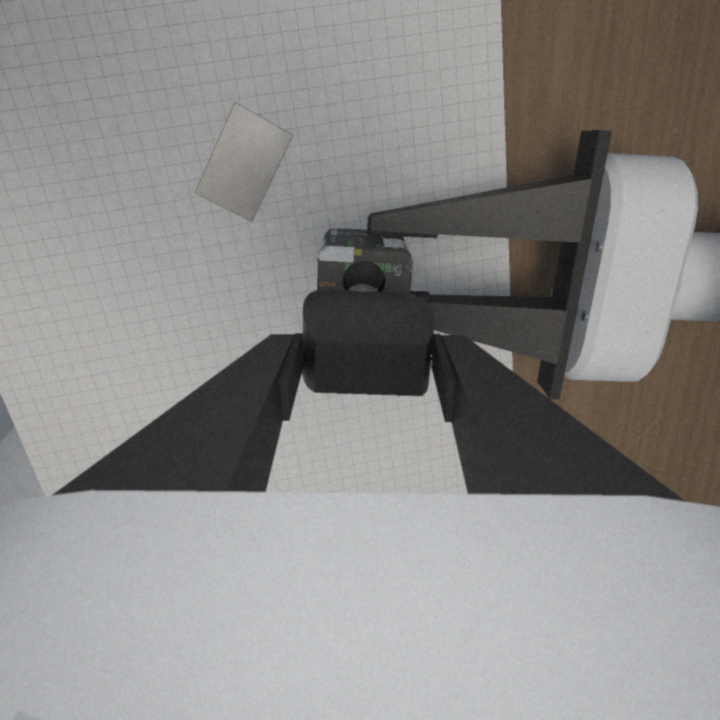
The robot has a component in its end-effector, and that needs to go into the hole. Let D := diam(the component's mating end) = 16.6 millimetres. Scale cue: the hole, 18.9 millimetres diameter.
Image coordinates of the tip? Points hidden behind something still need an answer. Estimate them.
(362, 302)
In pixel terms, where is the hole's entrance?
(364, 281)
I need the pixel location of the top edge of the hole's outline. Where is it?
(364, 260)
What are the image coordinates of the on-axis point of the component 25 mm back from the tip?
(364, 319)
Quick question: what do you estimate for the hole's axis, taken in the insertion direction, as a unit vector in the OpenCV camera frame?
[0.00, -0.37, 0.93]
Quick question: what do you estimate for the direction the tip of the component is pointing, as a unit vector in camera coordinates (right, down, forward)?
[-0.03, -0.34, 0.94]
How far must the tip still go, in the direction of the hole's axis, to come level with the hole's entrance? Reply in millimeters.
Can't tell exactly when looking along the axis: roughly 20 to 46 mm. A side view would settle it.
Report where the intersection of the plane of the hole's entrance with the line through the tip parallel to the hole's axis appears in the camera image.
(361, 286)
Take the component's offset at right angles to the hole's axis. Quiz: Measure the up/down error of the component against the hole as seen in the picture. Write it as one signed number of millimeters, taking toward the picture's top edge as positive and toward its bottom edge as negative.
-2.2 mm
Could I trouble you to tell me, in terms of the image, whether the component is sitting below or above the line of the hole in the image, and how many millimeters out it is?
Below, 2.2 mm
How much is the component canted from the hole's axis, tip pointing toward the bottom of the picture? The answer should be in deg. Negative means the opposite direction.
2
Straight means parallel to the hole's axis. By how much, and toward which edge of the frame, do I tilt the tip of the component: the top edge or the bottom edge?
2° toward the top edge
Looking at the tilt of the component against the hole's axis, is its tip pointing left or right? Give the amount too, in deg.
1 degree left
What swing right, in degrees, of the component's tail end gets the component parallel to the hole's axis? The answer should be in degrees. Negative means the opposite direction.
-1
